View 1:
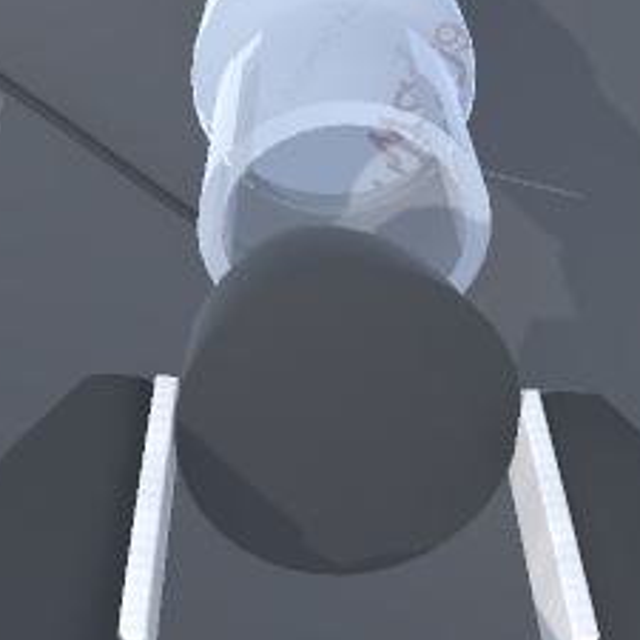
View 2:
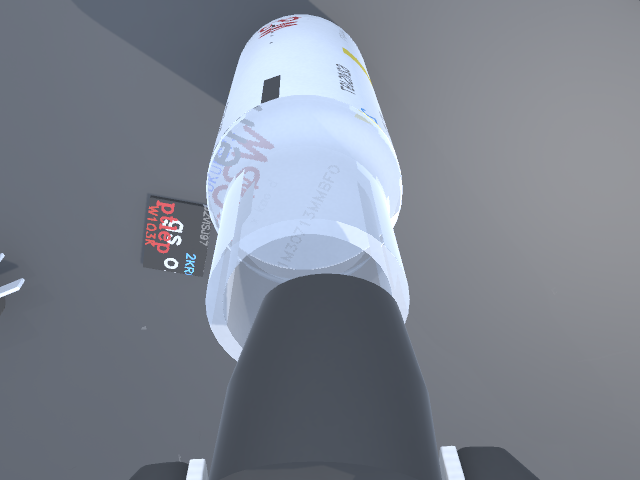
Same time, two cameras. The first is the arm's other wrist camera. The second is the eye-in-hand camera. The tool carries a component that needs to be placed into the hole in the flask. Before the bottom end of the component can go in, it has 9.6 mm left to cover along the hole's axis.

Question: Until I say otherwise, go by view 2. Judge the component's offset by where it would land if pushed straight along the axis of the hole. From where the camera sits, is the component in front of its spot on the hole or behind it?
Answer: in front
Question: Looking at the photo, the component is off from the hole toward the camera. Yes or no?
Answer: Yes
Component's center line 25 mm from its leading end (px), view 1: (345,412)
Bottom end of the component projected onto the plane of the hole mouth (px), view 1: (313,267)
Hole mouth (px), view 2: (308,307)
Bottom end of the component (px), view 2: (329,316)
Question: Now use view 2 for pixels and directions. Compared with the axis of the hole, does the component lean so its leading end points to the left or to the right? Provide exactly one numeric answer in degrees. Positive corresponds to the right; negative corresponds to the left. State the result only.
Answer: +4
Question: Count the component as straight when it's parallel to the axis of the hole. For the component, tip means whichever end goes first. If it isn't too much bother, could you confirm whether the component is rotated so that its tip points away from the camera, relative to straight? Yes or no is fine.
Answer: No
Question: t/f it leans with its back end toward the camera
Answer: false
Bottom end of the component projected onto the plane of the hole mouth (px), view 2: (326,282)
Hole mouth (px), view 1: (345,234)
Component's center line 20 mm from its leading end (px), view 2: (326,440)
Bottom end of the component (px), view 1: (314,316)
